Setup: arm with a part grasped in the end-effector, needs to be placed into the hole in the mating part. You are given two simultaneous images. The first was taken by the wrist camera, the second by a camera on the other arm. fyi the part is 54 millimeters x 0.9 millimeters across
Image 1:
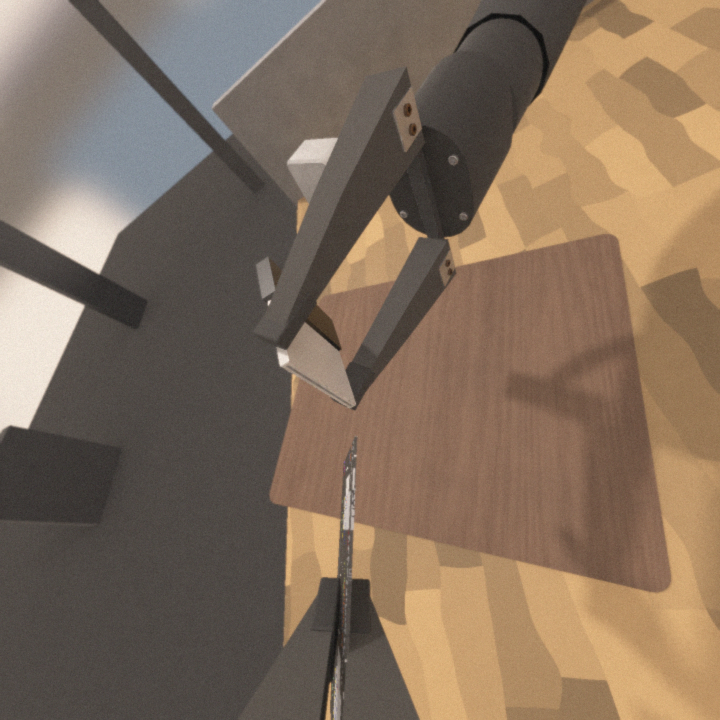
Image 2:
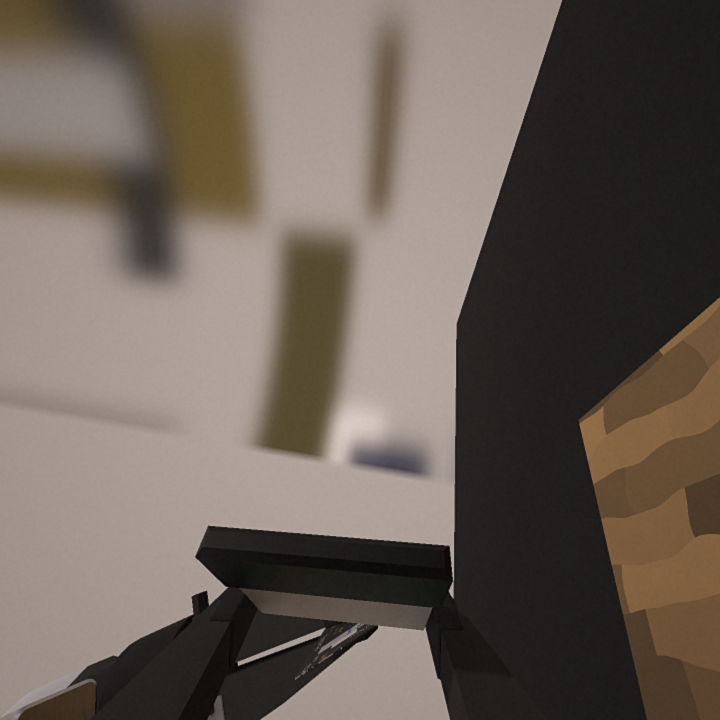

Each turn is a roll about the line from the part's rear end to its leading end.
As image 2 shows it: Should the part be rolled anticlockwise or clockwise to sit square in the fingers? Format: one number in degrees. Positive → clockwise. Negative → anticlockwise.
7
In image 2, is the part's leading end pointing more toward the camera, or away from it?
Toward
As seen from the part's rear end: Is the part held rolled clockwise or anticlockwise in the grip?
Clockwise
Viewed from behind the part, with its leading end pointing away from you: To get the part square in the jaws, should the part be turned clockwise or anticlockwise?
Anticlockwise
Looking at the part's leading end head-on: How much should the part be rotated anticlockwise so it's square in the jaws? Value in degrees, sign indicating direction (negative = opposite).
-7
